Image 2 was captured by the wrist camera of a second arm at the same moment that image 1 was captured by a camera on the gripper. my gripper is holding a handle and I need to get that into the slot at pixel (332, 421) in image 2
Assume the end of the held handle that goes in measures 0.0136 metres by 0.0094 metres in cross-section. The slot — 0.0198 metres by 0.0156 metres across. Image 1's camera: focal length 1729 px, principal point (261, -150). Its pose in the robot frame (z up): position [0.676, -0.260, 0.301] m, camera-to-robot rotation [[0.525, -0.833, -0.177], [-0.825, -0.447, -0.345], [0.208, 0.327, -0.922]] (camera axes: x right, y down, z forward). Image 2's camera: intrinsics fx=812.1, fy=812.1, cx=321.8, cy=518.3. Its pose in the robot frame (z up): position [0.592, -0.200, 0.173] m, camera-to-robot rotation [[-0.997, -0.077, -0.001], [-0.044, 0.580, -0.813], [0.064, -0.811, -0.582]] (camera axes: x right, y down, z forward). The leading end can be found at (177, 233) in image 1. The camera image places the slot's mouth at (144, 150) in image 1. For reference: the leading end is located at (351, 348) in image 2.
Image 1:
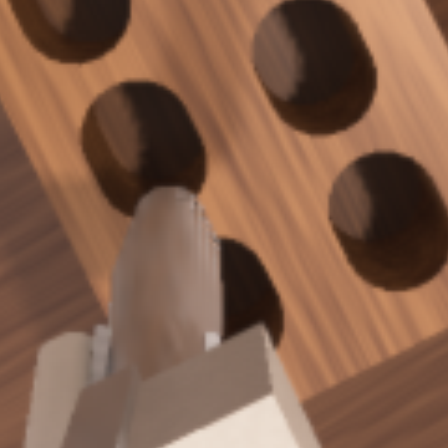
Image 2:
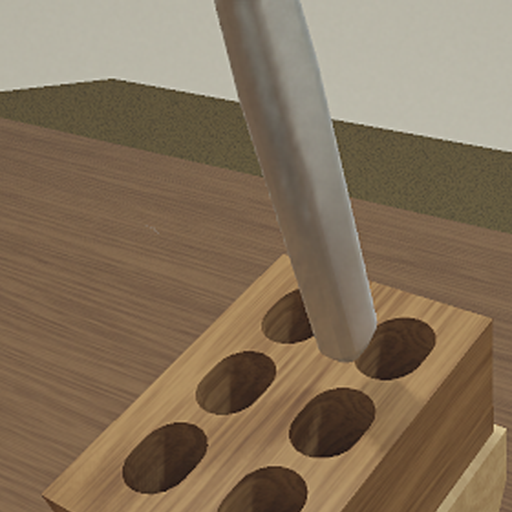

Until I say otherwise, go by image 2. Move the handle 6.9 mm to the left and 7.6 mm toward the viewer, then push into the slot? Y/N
No. Swing the handle's tail end 3° to the right and 2° away from the viewer, pivoting on its leading end. Then make that move, and slide it straight in.

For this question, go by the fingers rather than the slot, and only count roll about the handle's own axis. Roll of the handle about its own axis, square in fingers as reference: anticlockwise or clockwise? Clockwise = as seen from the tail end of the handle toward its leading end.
Anticlockwise
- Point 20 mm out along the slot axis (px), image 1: (139, 174)
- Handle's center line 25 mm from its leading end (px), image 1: (172, 261)
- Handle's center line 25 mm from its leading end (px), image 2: (323, 246)
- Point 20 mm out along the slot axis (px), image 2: (314, 349)
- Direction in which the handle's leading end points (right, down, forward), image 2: [0.22, 0.54, 0.81]
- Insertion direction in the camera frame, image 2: [0.17, 0.58, 0.80]
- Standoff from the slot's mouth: 11.5 mm
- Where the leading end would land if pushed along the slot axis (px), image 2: (359, 389)
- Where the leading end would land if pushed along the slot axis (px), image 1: (178, 216)
